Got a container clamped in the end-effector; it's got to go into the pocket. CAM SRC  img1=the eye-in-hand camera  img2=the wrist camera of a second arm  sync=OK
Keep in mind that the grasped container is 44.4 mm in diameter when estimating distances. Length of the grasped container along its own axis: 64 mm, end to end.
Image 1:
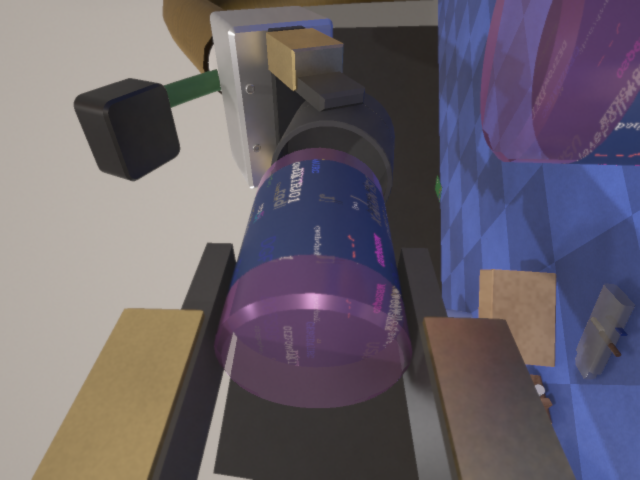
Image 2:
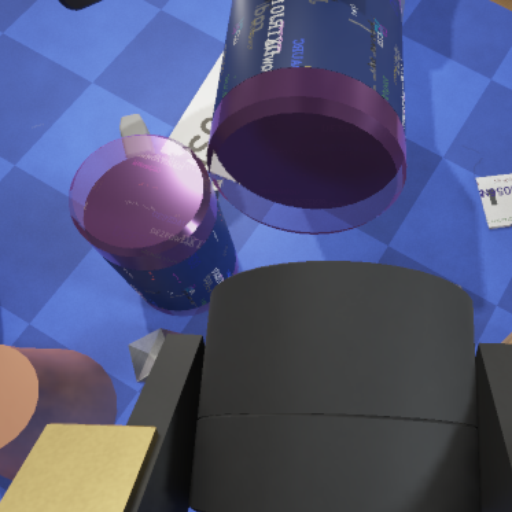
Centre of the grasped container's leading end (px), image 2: [307, 183]
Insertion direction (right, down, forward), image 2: [-0.03, 0.96, -0.26]
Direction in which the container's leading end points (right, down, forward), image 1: [0.03, -0.65, 0.76]
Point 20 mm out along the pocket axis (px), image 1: [322, 207]
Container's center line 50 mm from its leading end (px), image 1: [314, 317]
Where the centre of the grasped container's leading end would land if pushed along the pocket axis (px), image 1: [331, 162]
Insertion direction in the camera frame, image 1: [0.18, -0.64, 0.75]
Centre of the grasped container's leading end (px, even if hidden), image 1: [319, 202]
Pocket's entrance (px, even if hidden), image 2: [341, 308]
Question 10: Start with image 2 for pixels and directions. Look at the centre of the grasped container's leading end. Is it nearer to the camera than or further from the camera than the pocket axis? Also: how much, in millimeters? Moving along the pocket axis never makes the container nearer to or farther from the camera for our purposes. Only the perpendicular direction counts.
Further, 1 mm
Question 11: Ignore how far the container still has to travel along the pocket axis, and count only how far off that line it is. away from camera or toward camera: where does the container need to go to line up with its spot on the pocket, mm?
toward camera, 1 mm
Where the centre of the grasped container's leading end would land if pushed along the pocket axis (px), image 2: [300, 308]
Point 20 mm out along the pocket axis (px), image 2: [344, 220]
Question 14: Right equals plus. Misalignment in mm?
-9 mm
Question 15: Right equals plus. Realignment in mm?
9 mm
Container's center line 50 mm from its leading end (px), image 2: [317, 31]
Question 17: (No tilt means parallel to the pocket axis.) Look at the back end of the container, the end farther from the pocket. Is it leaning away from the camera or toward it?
Away
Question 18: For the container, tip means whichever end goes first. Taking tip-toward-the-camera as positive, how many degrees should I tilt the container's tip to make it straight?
-9 degrees
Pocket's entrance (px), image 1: [330, 180]
